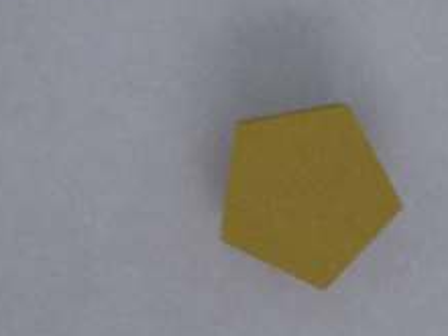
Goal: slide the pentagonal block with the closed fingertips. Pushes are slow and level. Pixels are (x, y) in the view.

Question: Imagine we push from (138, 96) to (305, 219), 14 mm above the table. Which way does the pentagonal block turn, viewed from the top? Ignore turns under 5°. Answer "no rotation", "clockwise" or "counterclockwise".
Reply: counterclockwise
